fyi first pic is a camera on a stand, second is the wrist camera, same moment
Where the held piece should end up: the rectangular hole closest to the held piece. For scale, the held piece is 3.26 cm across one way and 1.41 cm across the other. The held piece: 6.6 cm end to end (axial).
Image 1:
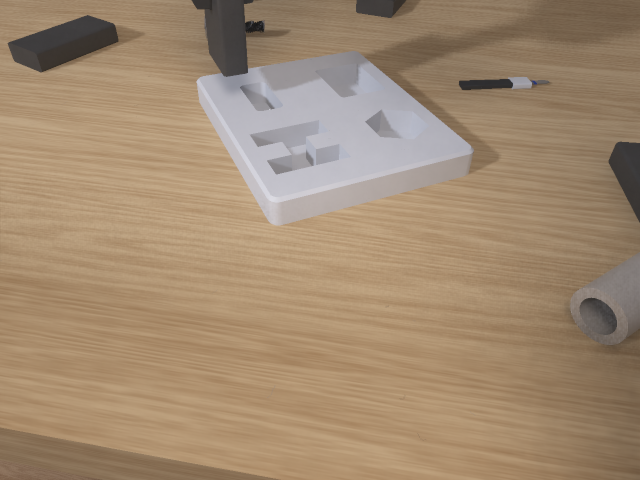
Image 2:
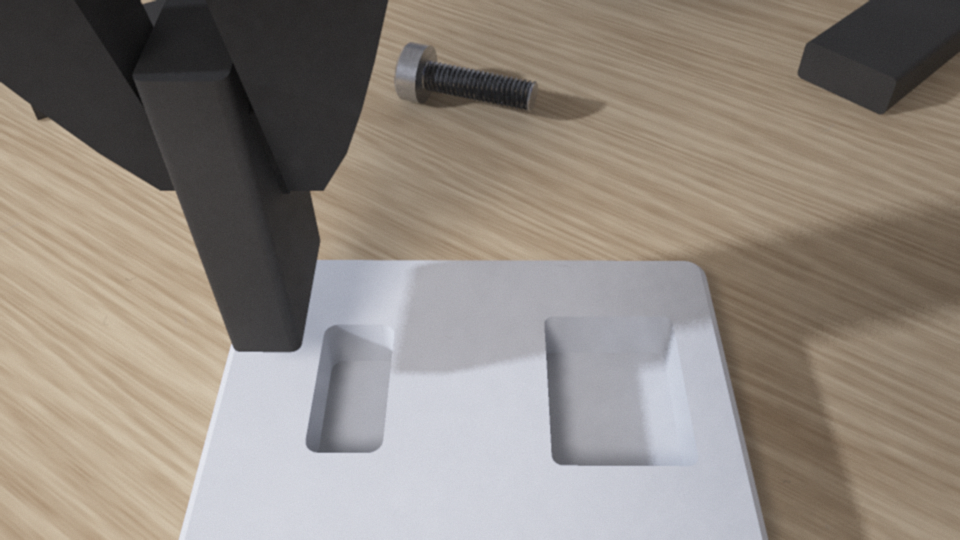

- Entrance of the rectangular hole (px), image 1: [261, 96]
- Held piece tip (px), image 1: [228, 62]
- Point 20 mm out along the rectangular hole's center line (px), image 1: [259, 63]
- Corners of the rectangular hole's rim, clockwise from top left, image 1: [238, 86], [264, 81], [284, 106], [257, 112]
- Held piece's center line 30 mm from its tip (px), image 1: [223, 9]
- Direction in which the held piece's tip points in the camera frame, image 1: [-0.04, 0.72, 0.69]
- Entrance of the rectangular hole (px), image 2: [352, 384]
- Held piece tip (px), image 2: [278, 290]
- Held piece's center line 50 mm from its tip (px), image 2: [225, 101]
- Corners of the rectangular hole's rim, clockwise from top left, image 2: [325, 324], [395, 324], [382, 453], [303, 452]
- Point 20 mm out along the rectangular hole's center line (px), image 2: [341, 325]
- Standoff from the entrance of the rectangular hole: 19 mm
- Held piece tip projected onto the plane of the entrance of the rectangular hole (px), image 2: [292, 345]
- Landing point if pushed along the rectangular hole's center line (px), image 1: [231, 92]

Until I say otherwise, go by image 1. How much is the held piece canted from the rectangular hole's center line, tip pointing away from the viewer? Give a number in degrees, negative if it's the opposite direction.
2.8

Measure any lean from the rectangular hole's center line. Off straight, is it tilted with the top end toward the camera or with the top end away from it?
Top toward

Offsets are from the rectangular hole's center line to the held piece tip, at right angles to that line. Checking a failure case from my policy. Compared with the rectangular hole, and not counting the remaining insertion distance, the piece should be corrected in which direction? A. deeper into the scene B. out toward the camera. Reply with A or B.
B

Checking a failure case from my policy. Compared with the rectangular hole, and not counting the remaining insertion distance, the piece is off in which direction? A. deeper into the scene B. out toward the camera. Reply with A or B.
A

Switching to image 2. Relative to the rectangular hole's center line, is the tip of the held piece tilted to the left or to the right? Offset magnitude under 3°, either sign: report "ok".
ok

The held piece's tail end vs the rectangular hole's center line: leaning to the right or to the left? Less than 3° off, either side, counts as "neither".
neither

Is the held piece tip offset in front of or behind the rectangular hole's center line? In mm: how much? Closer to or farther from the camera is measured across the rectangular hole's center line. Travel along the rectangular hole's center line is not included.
Behind, 15 mm

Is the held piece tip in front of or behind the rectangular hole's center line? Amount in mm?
Behind, 15 mm

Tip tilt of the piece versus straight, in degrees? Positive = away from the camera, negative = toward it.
+2.8°

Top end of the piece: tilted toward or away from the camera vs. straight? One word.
toward
